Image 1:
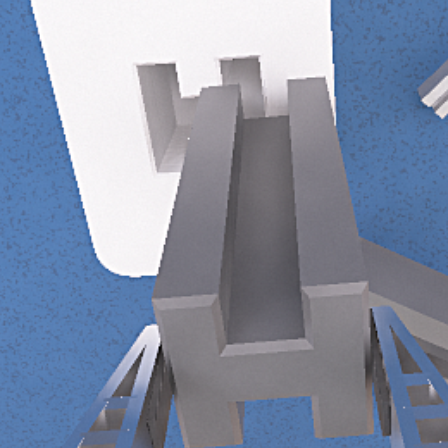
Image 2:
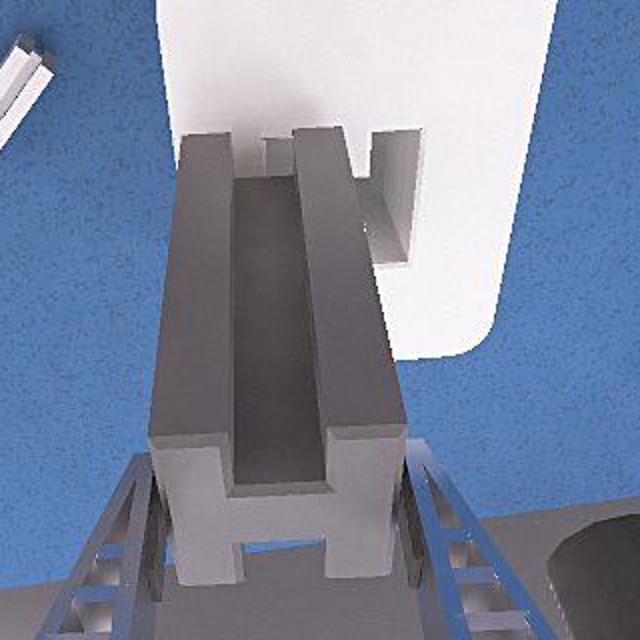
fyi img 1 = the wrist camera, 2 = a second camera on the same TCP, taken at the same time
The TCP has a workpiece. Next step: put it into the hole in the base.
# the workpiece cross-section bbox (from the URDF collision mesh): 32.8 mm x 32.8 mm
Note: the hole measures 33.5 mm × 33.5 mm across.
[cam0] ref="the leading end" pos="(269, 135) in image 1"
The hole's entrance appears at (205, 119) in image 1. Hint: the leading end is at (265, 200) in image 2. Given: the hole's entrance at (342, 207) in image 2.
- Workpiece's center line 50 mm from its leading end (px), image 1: (269, 239)
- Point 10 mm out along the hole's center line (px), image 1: (199, 135)
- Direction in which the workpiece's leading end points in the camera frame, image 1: [-0.02, -0.46, 0.89]
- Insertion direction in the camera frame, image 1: [0.04, -0.46, 0.89]
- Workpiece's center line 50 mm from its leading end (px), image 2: (272, 345)
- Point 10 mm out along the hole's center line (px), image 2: (349, 230)
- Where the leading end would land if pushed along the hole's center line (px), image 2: (264, 194)
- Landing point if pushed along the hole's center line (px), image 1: (269, 131)

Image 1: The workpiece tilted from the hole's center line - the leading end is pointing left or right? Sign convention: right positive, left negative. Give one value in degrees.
-3

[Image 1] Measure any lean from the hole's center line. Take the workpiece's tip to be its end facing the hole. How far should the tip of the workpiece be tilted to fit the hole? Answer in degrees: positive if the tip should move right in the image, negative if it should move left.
+3°

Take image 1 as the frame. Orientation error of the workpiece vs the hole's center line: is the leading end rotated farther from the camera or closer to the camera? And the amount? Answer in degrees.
Farther, 1 degree

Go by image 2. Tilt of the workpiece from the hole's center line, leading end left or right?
Right

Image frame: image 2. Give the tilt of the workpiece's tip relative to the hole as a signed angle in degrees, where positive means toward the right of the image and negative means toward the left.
+3°
